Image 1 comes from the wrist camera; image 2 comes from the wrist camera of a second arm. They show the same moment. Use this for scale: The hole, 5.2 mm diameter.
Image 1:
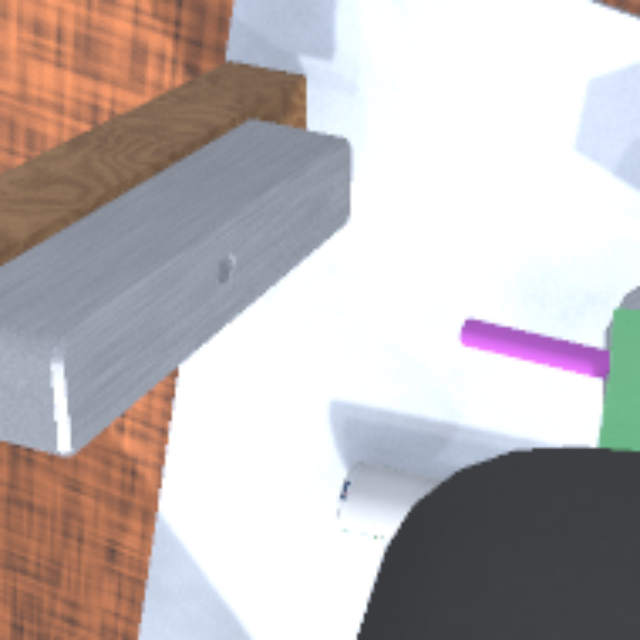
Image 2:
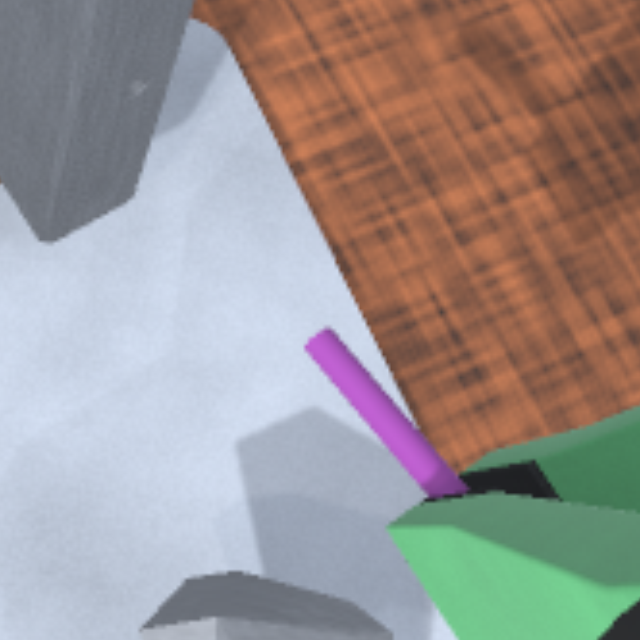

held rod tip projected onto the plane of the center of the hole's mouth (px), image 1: [218, 275]
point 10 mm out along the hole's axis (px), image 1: [278, 280]
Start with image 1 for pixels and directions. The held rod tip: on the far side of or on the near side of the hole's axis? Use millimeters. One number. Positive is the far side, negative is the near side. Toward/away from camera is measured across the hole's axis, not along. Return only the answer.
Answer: -2.5
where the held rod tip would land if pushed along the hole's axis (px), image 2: [137, 81]
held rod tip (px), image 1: [466, 331]
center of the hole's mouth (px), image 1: [226, 269]
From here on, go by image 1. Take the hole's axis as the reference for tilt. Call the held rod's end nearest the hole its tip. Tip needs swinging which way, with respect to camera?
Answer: Toward the camera.
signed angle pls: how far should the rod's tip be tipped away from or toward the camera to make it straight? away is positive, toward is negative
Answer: -7°
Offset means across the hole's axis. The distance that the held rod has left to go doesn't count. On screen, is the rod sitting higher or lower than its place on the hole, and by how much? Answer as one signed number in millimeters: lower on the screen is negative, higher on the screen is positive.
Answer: -1.4 mm
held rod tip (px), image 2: [317, 338]
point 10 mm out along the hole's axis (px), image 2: [172, 142]
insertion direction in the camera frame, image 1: [-0.96, -0.21, 0.19]
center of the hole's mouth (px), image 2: [135, 89]
